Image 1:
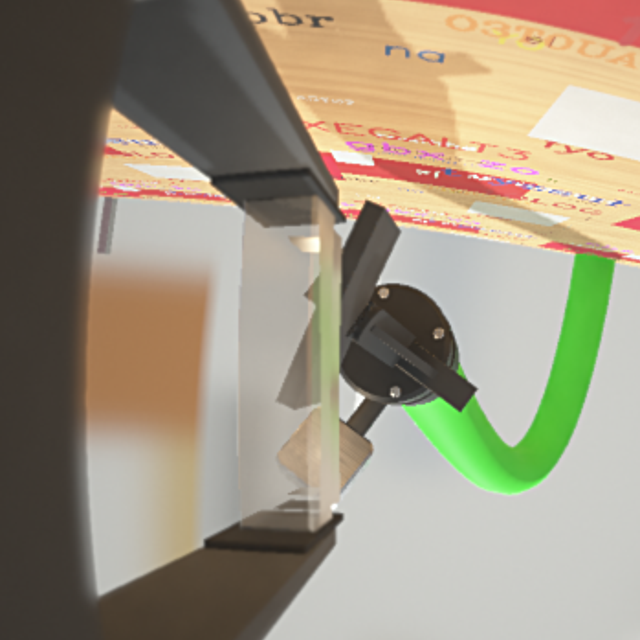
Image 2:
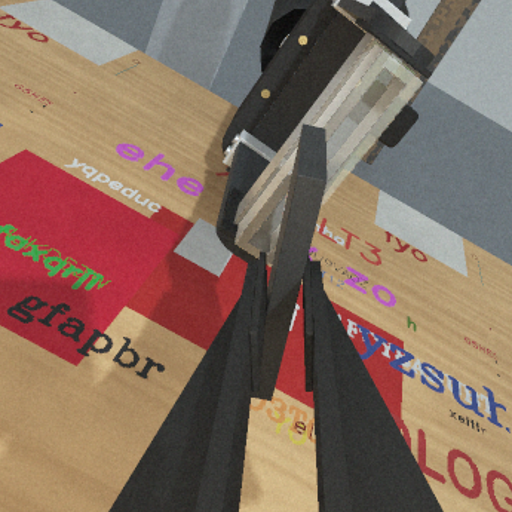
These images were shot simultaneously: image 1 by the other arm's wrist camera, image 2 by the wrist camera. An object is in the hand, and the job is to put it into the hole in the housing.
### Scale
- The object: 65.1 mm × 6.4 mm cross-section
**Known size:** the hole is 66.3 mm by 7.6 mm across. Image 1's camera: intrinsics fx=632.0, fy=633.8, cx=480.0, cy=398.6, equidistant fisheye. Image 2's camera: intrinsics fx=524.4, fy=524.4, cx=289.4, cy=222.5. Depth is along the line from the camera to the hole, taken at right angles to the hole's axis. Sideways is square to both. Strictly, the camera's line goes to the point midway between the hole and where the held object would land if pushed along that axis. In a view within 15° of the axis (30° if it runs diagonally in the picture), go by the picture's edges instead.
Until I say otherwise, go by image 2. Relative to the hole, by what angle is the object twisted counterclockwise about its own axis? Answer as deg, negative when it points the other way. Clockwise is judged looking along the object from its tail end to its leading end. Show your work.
Across its leading end, its midline runs from (280, 226) to (301, 230)
Matched to the hole, that would run from (282, 223) to (299, 234)
So it's rolled about 25° counterclockwise
So: 25

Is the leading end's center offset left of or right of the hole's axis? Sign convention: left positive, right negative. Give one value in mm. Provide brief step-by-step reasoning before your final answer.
Leading end at (290, 228), hole at (322, 169)
Gap along the axis ≈ 6.5 mm
Pushed straight in, it lands at (291, 220)
Its miss has a component of 32.8 px left
Scale that way ≈ 3.27 px/mm
Offset = 32.8 / 3.27 = 10.0 mm
So: 10.0

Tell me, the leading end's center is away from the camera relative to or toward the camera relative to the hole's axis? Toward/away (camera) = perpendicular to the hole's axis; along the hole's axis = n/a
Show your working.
Image 2: leading end at (290, 228), hole at (322, 169)
Image 1: leading end at (328, 303), hole at (313, 368)
Let g be the gap along the axis, d the offset away from image 2's camera, and s the offset to the right in image 2
s ≈ -10.0 mm
In image 2 it looks 16.6 mm out along the axis: 0.31 g + 0.94 d + 0.1 s = 16.6
In image 1 it looks -19.2 mm across the axis (down is positive): -0.88 d + 0.47 s = -19.2
Solving: g = 6.8 mm, d = 16.5 mm
So: away

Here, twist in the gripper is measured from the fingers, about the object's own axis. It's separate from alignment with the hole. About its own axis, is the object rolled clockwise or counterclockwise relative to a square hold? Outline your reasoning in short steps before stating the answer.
Across its leading end, its midline runs from (280, 226) to (301, 230)
Square in the fingers, that would run from (280, 228) to (301, 229)
So it's rolled about 12° clockwise
So: clockwise

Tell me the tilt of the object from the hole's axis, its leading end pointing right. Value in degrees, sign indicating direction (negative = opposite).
2

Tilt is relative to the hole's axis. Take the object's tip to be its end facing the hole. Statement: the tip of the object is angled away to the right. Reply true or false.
true

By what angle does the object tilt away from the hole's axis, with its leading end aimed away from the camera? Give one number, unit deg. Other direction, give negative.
-3

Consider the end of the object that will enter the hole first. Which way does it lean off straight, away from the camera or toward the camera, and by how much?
Toward the camera, 3°

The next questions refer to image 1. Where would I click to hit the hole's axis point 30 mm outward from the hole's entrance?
(337, 373)

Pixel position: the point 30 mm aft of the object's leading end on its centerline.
(349, 311)

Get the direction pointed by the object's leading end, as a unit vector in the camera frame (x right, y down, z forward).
[0.00, 0.06, -1.00]

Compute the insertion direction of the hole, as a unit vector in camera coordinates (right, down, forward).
[0.00, 0.00, -1.00]

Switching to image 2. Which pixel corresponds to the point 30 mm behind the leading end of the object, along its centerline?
(284, 284)

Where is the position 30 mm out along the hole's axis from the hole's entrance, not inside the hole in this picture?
(327, 206)

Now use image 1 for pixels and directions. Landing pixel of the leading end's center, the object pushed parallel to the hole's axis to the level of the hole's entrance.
(322, 300)
